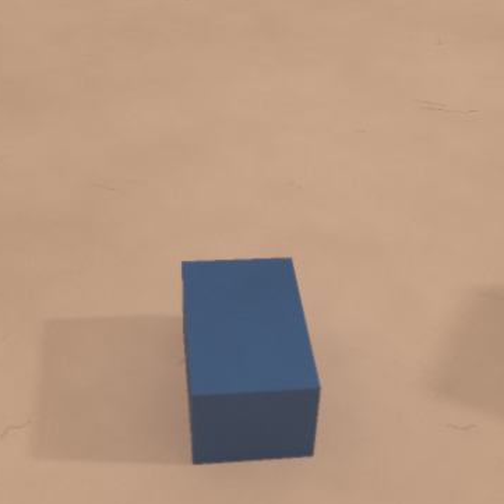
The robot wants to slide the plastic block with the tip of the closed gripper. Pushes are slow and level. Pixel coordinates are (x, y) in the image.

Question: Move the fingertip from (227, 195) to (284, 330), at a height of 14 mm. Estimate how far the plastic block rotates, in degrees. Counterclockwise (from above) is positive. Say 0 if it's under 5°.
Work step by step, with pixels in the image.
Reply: In the image, it goes mostly down.
The center of mass is at (244, 355). Projected to the push's height, it's at (245, 349).
The push's line passes right of the center of mass.
Pushing down, right of the center of mass, turns it clockwise.
Answer: -46
